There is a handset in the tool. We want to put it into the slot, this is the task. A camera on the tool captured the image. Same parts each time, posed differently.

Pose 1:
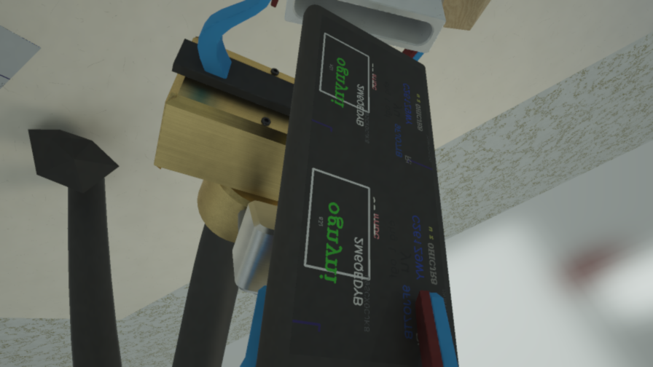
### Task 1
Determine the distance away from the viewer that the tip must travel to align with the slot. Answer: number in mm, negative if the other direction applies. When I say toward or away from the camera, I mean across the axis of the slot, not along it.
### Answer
-3
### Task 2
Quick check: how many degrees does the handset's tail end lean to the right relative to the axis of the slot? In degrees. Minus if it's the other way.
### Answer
-1
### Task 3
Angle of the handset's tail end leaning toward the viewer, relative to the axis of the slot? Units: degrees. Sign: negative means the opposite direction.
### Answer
-3
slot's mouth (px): [364, 20]
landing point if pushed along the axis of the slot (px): [367, 27]
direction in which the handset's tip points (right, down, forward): [0.06, -0.87, 0.49]

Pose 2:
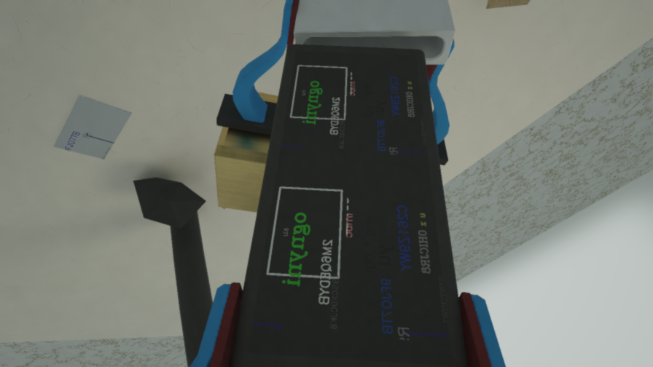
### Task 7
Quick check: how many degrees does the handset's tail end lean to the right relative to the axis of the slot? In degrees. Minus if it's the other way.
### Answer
-1
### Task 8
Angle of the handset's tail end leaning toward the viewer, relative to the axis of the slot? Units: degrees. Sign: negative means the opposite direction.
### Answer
0
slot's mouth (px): [372, 49]
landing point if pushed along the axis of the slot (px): [355, 49]
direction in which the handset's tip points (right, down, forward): [0.06, -0.84, 0.54]

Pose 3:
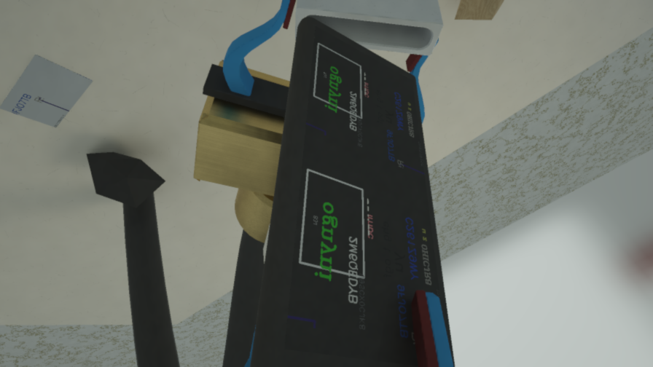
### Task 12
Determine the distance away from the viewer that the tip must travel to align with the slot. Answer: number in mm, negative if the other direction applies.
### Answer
+3
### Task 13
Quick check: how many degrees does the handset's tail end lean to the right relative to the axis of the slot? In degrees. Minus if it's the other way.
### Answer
0
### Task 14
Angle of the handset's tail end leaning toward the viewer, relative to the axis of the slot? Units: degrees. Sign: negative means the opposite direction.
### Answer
0
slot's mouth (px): [367, 32]
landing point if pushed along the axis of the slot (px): [359, 28]
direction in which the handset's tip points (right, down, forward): [0.04, -0.84, 0.54]

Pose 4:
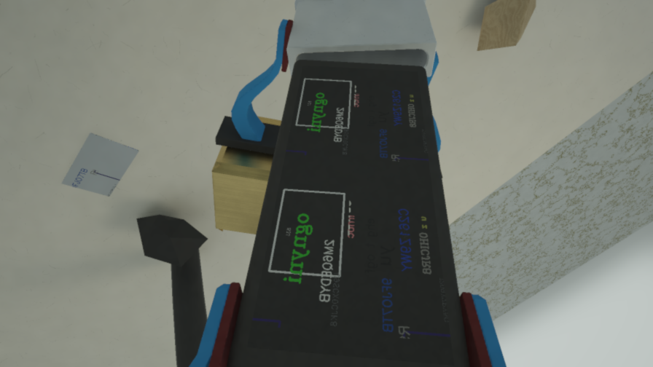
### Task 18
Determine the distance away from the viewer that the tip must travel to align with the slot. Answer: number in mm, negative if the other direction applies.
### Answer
0
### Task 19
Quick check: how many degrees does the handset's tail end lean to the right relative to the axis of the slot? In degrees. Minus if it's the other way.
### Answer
-2
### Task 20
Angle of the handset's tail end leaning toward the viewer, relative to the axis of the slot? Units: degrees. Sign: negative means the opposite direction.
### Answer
-3
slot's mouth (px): [360, 62]
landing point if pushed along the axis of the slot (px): [359, 62]
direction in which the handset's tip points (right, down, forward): [0.08, -0.80, 0.60]
